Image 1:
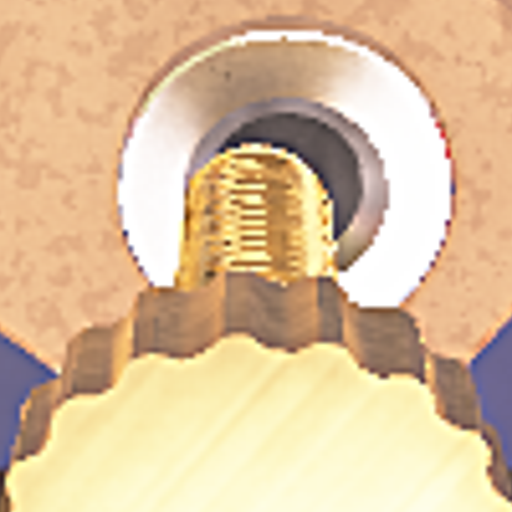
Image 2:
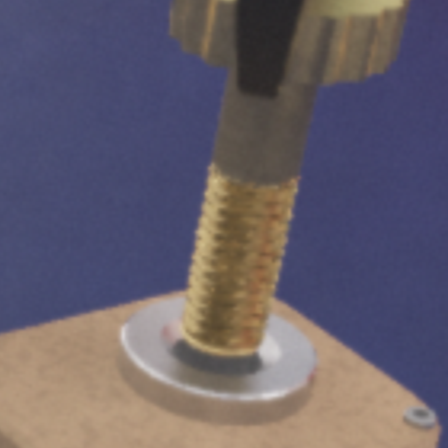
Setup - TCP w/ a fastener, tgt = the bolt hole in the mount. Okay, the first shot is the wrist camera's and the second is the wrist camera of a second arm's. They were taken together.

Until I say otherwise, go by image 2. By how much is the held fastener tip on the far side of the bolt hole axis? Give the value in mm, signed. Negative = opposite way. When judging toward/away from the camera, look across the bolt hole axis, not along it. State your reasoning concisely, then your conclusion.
Image 2: leading end at [221, 336], bolt hole at [219, 344]
Image 1: leading end at [256, 211], bolt hole at [285, 195]
Let g be the gap along the axis, d the offset away from image 2's camera, and s the offset to the right in image 2
s ≈ 0.0 mm
In image 2 it looks 1.1 mm out along the axis: 0.87 g + 0.5 d = 1.1
In image 1 it looks -2.4 mm across the axis (right is positive): 1.0 d + 0.09 s = -2.4
Solving: g = 2.6 mm, d = -2.4 mm
Final answer: -2.4
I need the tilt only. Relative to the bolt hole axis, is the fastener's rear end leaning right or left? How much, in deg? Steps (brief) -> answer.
Leading end at [221, 336]
30 mm back along its center line: [260, 142]
If it were straight, that would be at [260, 142]
The difference has a component of 0.0 px left
At about 7.76 px/mm, that's 0.0 / 7.76 = 0.0 mm
Its rear end leans asin(0.0 / 30) = 0° that way
Final answer: 0 degrees
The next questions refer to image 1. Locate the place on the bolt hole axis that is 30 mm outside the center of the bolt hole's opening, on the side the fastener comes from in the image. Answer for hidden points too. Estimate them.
[292, 358]
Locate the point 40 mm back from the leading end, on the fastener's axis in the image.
[256, 456]
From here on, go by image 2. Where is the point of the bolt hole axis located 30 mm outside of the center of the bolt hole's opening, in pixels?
[257, 153]
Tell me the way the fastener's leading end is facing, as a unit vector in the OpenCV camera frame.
[-0.04, 0.84, 0.54]
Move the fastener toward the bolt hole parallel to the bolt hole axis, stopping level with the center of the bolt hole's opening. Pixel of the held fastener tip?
[218, 352]
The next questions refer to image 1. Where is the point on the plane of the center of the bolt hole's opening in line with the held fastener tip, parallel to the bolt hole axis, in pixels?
[256, 199]
